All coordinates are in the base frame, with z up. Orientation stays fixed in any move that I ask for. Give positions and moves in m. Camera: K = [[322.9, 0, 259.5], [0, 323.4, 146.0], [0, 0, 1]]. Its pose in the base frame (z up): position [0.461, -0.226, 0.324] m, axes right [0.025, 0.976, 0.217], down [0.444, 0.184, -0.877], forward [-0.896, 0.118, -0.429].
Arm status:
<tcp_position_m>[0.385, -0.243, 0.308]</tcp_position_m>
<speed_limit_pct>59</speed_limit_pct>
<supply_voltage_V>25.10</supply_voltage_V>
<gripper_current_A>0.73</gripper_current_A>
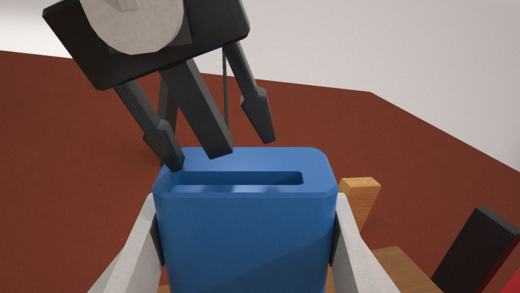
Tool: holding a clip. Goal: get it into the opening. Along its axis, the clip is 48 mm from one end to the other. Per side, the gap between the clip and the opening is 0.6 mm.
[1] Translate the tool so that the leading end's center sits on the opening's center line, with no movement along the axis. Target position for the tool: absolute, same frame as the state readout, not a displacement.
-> [0.390, -0.239, 0.309]
